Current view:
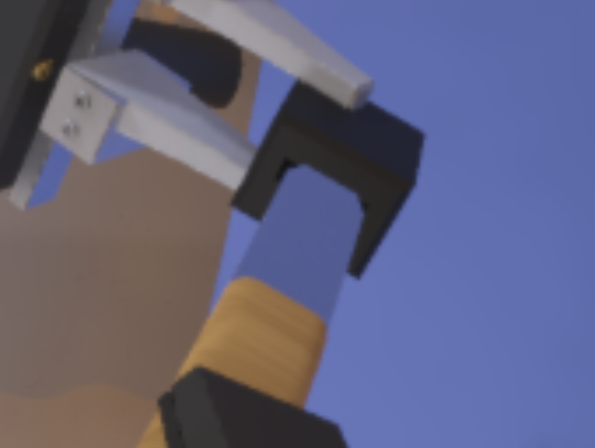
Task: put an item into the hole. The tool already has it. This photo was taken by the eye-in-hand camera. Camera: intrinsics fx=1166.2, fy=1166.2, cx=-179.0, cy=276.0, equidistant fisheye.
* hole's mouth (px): [321, 192]
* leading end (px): [329, 181]
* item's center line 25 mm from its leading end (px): [308, 233]
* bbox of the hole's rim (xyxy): [274, 157, 368, 226]
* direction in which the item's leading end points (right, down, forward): [0.51, -0.41, 0.76]
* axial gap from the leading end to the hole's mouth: 16.3 mm
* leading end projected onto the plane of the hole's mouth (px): [340, 153]
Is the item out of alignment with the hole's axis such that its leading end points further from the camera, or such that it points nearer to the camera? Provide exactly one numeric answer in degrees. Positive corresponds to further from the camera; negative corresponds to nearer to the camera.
0
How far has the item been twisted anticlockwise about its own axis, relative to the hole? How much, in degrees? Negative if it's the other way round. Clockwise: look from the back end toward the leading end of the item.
0
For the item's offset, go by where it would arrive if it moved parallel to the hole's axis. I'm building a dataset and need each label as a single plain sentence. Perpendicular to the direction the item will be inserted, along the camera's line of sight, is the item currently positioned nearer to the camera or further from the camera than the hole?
It is positioned nearer to the camera.
